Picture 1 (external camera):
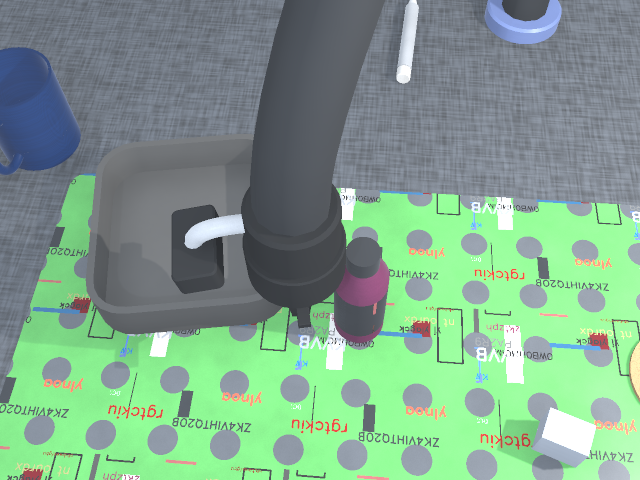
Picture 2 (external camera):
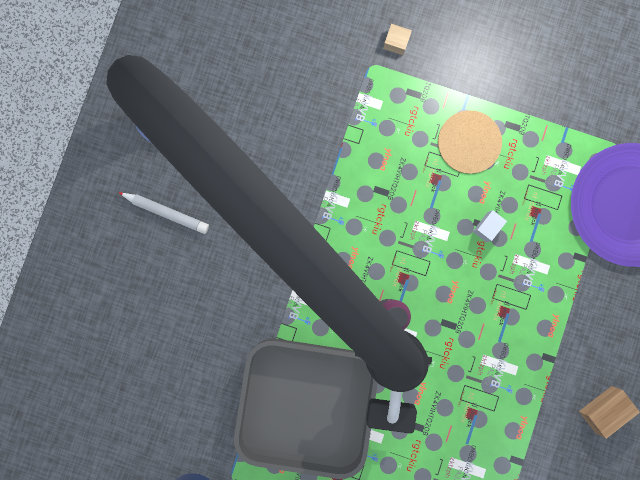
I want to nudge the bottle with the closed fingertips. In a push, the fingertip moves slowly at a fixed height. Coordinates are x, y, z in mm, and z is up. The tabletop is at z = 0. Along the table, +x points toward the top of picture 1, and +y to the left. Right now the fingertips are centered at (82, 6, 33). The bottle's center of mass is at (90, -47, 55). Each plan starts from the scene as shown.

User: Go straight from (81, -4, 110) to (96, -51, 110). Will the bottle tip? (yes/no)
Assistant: yes

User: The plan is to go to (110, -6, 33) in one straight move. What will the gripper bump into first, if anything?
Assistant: The bottle

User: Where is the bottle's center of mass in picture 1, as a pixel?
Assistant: (360, 293)

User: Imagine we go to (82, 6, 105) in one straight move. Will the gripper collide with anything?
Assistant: No
